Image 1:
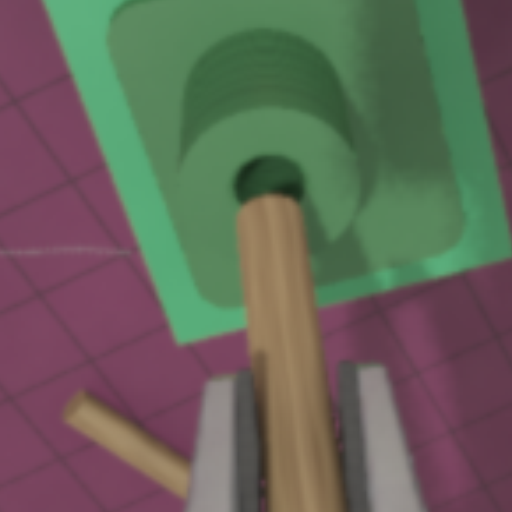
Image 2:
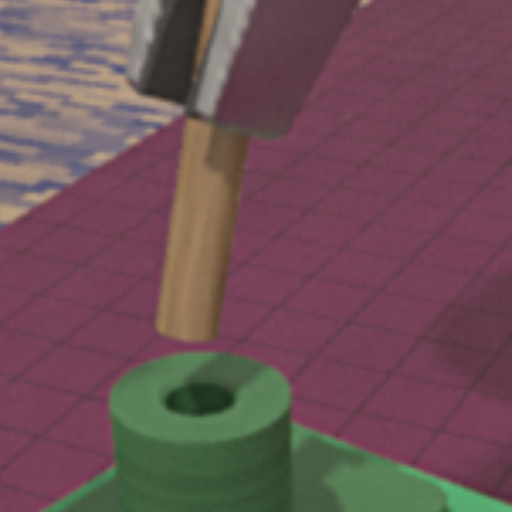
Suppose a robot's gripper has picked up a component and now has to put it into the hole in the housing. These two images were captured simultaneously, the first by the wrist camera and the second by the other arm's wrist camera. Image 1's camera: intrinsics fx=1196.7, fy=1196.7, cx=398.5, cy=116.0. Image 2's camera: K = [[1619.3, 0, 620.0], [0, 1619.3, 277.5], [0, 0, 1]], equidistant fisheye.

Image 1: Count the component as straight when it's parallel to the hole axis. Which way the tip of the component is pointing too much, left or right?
It points too much to the left.
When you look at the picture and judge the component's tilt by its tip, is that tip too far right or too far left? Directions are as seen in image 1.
The tip is too far left.
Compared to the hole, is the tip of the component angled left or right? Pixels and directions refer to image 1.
Left.
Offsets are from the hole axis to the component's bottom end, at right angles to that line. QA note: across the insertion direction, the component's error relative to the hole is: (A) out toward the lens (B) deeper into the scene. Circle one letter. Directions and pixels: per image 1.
A
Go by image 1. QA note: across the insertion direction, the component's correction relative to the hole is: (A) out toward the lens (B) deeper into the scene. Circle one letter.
B
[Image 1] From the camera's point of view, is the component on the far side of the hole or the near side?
The near side
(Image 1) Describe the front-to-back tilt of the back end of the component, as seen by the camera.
Leaning away from the camera
